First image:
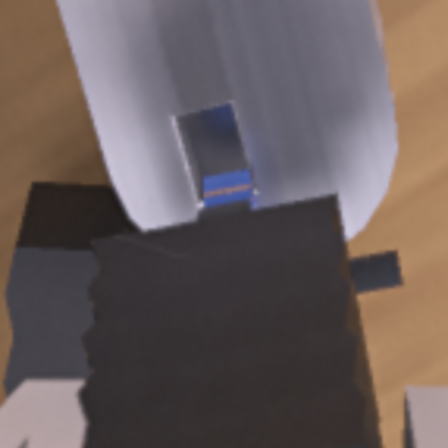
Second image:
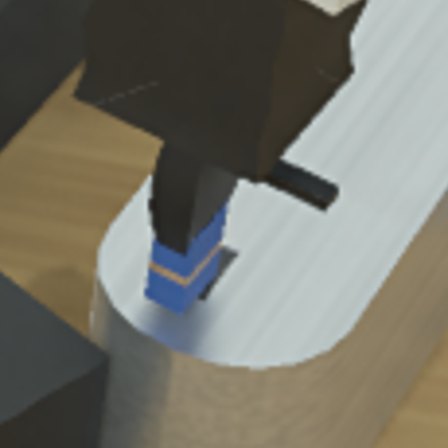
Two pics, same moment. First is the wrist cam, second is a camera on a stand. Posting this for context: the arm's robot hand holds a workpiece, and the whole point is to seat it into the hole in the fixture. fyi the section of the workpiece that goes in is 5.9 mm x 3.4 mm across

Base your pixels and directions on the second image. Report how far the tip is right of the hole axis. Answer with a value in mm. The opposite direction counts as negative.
-1.0
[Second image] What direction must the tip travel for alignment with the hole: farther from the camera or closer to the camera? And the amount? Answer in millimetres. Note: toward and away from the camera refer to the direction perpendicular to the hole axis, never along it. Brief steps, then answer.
The second image: tip at (179, 287), hole at (196, 265)
The first image: tip at (234, 209), hole at (215, 154)
Let g be the gap along the axis, d the offset away from the second image's camera, and s the offset to the right in the second image
s ≈ -1.0 mm
In the second image it looks -1.9 mm out along the axis: 0.76 g + 0.65 d = -1.9
In the first image it looks 3.9 mm out along the axis: 0.33 g - 0.75 d - 0.57 s = 3.9
Solving: g = 0.9 mm, d = -4.0 mm
So: 4.0 mm farther
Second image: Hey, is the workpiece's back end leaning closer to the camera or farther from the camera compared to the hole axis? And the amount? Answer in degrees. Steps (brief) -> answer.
Tip at (179, 287)
20 mm back along its center line: (211, 98)
If it were straight, that would be at (209, 92)
The difference has a component of 5.5 px closer to the camera
At about 8.03 px/mm, that's 5.5 / 8.03 = 0.7 mm
Its back end leans asin(0.7 / 20) = 2° that way, so its tip points farther from the camera
So: 2° closer
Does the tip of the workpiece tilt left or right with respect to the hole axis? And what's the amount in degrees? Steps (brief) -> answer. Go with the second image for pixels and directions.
Tip at (179, 287)
20 mm back along its center line: (211, 98)
If it were straight, that would be at (209, 92)
The difference has a component of 2.7 px right
At about 13.2 px/mm, that's 2.7 / 13.2 = 0.2 mm
Its back end leans asin(0.2 / 20) = 1° that way, so its tip points left
So: 1° left
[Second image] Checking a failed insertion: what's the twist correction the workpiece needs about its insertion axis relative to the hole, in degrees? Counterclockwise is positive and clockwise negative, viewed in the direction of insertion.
4°
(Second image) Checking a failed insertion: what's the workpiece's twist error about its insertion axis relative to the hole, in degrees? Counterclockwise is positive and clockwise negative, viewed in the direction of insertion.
-4°
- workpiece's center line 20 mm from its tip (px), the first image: (238, 323)
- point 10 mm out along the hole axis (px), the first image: (212, 202)
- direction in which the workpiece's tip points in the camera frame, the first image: [-0.01, -0.49, 0.87]
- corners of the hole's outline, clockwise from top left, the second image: (189, 232), (236, 252), (202, 298), (154, 278)
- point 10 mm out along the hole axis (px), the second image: (210, 170)
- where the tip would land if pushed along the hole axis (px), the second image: (178, 295)
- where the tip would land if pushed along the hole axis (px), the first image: (234, 205)
